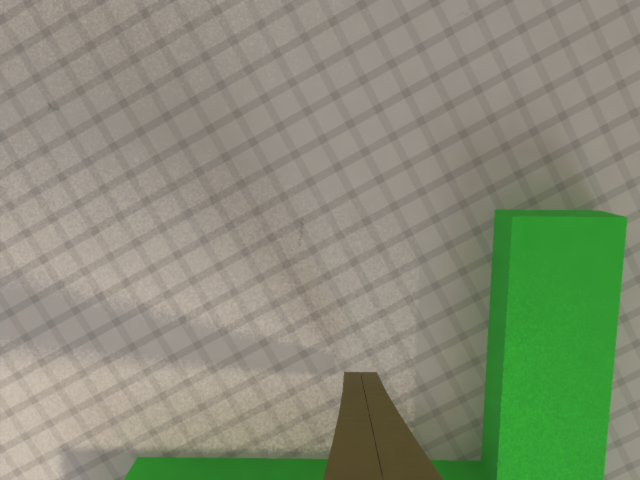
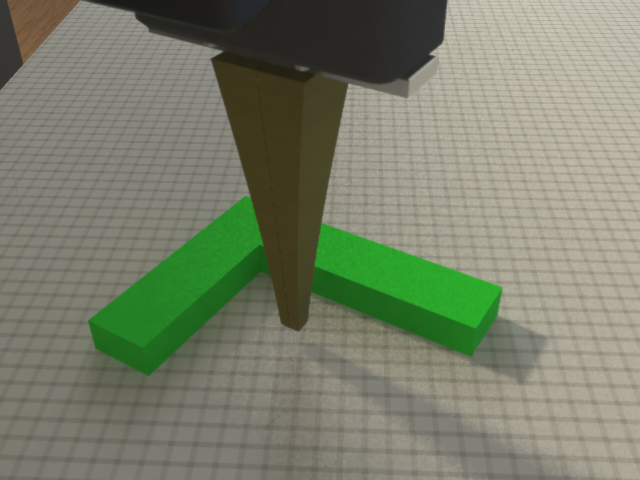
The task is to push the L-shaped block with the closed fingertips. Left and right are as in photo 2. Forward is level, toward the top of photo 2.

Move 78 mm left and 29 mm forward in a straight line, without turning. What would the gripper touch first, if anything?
The L-shaped block
